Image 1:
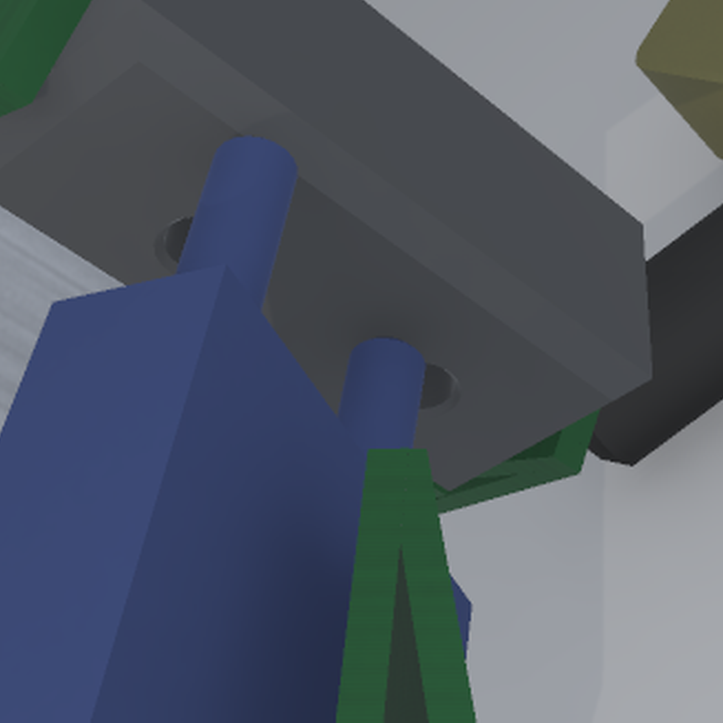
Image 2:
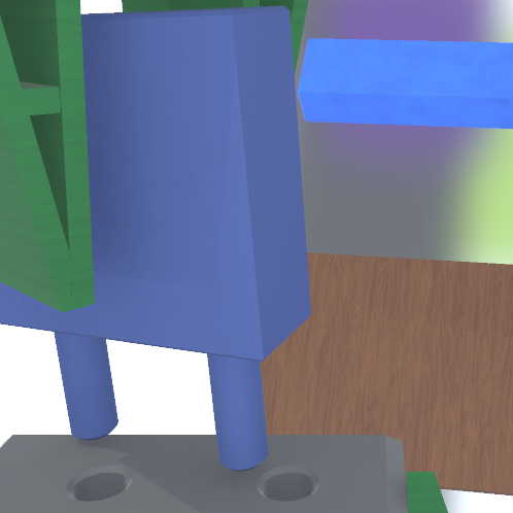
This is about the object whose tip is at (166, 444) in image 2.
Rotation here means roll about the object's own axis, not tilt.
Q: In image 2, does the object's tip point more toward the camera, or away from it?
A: Away
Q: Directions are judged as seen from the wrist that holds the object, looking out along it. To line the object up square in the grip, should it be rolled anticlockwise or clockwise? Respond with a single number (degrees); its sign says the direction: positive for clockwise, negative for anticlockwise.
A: 19
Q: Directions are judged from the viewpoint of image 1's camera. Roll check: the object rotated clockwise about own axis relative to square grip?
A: No
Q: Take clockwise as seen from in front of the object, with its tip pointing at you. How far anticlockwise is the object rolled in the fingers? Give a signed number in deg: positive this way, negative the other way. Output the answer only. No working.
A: -19
